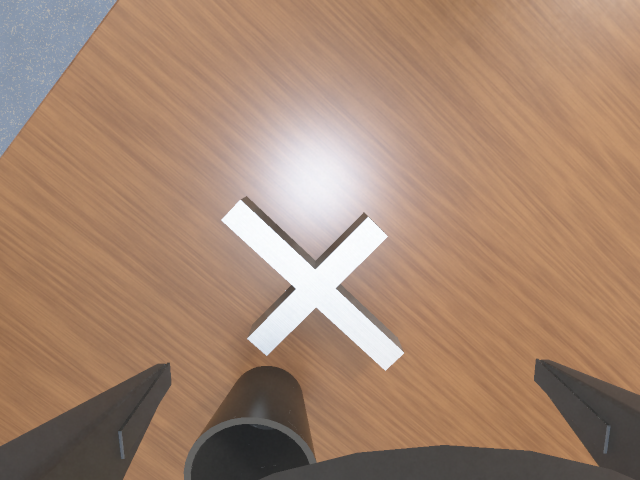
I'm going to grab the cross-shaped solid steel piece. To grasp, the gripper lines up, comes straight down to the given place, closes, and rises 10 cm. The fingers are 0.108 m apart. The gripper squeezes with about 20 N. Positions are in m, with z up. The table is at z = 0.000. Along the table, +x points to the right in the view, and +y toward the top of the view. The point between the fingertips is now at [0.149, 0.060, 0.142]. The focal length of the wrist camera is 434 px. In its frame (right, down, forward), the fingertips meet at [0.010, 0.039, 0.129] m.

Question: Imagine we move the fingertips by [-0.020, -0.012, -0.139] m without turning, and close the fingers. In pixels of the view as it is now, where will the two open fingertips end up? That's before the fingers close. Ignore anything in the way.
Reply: [214, 279] and [389, 277]

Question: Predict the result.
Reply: It's held firmly, and lifts cleanly.
